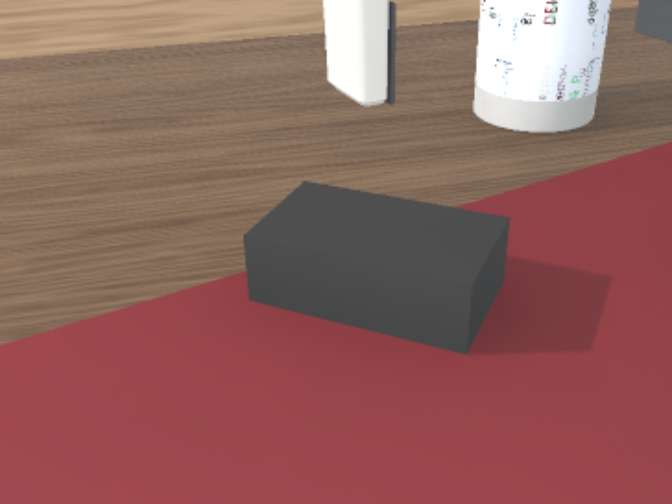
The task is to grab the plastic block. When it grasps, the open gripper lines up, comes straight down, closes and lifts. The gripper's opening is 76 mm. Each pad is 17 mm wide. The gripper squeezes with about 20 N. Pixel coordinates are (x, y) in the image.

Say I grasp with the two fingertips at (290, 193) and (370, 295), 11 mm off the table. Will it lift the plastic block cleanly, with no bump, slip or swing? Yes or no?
No
